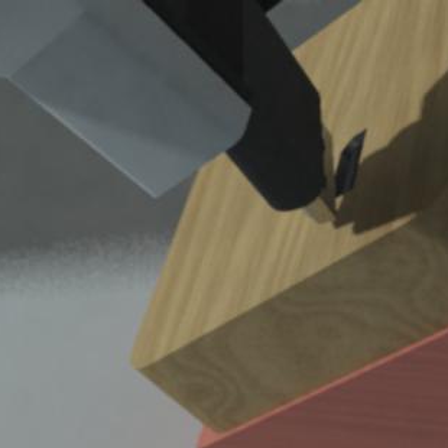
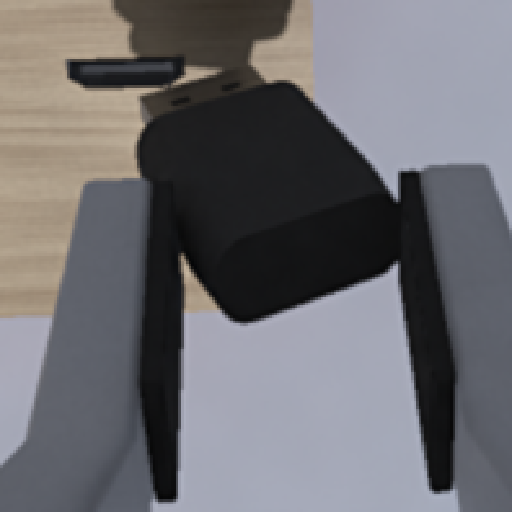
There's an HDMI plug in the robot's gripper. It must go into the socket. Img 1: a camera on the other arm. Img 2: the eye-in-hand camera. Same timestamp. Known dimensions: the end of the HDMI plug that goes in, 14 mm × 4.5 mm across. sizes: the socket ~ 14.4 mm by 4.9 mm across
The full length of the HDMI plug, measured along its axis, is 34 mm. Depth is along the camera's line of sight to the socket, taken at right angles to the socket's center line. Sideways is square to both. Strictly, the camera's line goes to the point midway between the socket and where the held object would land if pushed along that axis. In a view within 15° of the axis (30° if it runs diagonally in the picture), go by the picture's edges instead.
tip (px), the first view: (320, 182)
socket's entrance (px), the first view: (347, 165)
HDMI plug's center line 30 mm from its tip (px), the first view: (227, 59)
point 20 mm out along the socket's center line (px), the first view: (255, 72)
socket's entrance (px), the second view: (126, 73)
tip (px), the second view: (197, 97)
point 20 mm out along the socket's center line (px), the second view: (111, 220)
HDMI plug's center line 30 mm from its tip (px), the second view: (296, 234)
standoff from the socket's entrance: 4.3 mm
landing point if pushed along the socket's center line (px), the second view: (197, 68)
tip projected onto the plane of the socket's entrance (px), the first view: (340, 201)
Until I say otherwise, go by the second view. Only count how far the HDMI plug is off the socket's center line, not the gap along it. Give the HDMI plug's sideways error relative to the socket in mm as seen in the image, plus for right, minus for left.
+8.6 mm
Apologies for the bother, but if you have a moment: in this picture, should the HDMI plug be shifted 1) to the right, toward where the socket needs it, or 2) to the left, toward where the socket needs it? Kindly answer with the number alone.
2
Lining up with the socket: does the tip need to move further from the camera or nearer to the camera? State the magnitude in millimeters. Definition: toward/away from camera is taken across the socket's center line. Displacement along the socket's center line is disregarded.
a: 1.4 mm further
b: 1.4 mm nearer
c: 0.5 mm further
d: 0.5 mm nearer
a
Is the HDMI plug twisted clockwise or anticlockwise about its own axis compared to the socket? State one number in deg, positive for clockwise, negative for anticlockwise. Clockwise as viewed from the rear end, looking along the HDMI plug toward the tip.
-1
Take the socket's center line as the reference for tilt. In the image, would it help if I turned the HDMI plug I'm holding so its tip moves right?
Yes
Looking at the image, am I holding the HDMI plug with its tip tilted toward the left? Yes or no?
Yes
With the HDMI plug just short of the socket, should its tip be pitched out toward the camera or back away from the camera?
Out toward the camera
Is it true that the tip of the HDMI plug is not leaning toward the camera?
Yes
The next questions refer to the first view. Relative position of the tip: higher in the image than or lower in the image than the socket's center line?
lower
